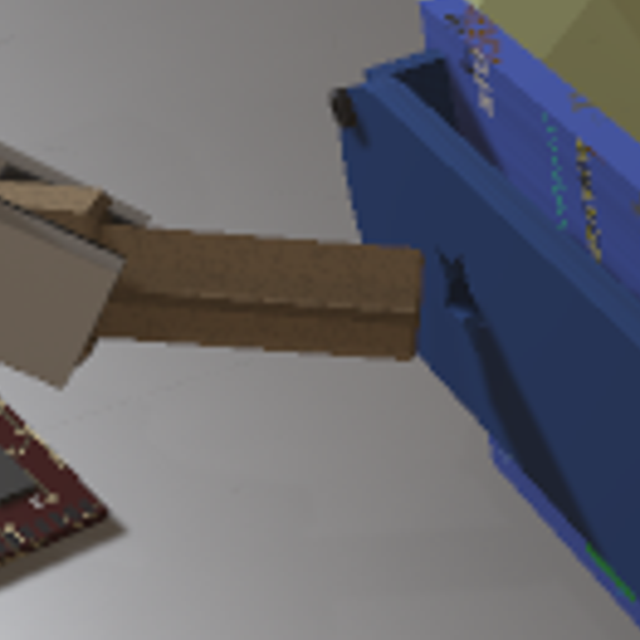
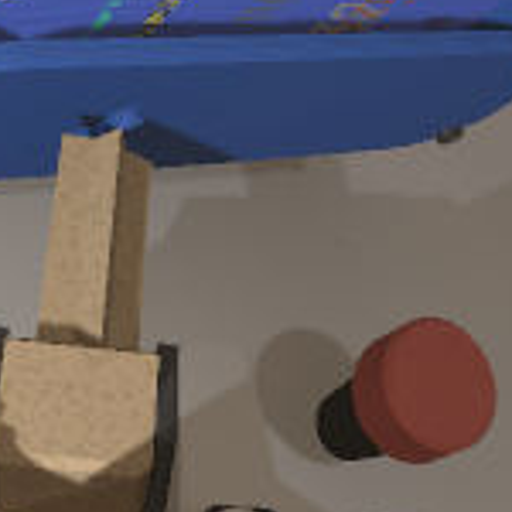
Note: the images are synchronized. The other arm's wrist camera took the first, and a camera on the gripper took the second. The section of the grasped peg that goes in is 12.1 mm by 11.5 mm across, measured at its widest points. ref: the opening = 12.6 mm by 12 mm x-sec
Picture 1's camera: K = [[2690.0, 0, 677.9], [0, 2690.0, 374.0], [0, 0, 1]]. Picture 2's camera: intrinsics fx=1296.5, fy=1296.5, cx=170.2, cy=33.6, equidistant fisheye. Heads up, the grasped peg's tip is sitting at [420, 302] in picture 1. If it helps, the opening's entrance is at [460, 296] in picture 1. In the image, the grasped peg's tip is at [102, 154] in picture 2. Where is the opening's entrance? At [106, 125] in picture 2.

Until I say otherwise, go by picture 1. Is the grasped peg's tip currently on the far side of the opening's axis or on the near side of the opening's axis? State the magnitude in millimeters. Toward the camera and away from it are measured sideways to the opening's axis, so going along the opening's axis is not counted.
1.4 mm to the far side

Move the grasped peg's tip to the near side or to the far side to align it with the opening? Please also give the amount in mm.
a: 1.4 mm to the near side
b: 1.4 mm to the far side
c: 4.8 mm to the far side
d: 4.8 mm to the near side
a

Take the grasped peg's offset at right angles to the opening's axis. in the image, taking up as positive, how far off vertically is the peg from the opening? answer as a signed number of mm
+0.8 mm

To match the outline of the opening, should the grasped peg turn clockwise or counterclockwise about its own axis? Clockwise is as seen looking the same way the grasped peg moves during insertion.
clockwise

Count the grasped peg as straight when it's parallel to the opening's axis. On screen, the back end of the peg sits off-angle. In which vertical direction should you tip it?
Down

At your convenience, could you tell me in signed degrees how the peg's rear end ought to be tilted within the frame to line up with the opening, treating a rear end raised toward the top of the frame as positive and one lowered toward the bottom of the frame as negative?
-24°

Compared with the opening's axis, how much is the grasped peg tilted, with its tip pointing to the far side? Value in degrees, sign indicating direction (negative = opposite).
-15

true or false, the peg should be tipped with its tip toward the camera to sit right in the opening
false
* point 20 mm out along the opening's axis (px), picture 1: [285, 358]
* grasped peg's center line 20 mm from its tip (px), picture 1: [229, 287]
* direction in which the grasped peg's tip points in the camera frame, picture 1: [0.99, 0.07, 0.12]
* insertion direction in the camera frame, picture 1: [0.88, -0.33, 0.35]
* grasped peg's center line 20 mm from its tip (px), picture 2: [88, 281]
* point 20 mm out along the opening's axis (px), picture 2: [144, 271]
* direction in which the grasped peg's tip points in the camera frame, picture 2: [0.04, -0.68, 0.73]
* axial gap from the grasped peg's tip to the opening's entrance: 4.0 mm
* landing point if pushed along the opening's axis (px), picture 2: [95, 126]
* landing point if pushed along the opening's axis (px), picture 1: [454, 290]
